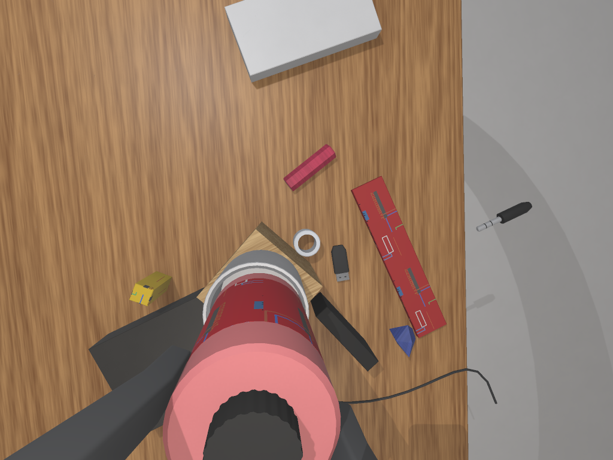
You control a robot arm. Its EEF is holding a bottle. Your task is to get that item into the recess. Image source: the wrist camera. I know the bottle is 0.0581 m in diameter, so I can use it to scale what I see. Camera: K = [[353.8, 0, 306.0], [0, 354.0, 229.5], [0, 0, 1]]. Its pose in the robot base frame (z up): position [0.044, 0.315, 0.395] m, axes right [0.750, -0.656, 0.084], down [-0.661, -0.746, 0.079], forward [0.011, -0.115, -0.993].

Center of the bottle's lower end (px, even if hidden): (258, 317)
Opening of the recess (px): (256, 314)
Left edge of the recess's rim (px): (209, 308)
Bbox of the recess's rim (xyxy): [209, 268, 302, 359]
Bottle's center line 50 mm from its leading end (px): (257, 350)
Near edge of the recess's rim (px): (264, 269)
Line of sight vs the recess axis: 18 degrees
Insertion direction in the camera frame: [-0.08, -0.08, 0.99]
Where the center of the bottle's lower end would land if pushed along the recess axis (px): (258, 316)

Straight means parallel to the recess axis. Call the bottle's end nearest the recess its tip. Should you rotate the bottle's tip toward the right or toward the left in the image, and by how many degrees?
Toward the right, 2°

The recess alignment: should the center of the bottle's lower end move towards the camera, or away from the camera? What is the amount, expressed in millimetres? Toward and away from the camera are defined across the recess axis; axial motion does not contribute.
Towards, 1.0 mm

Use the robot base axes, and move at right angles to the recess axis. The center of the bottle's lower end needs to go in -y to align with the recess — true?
No

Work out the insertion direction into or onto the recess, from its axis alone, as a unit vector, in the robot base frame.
[0.00, 0.00, -1.00]

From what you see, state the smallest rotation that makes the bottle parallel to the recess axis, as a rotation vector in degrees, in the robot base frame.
[-2, -1, 0]

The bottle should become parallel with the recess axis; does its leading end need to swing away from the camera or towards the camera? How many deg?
0 degrees

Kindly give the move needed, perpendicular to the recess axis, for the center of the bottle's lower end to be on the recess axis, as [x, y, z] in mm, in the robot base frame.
[-0.2, 1.8, 0.0]
